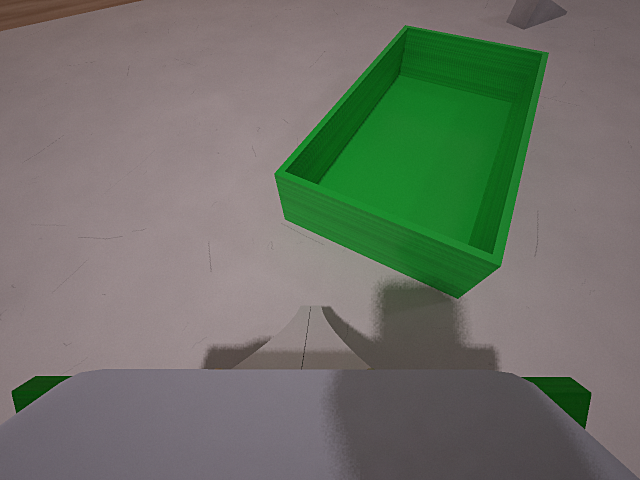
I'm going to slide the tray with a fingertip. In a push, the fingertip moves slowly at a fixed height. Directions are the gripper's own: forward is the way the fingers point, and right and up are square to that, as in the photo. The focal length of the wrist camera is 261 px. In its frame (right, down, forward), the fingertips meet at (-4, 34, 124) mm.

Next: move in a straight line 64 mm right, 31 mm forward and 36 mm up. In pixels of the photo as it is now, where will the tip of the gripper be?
(426, 227)

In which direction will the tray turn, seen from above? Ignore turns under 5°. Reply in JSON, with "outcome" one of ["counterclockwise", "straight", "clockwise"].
{"outcome": "counterclockwise"}
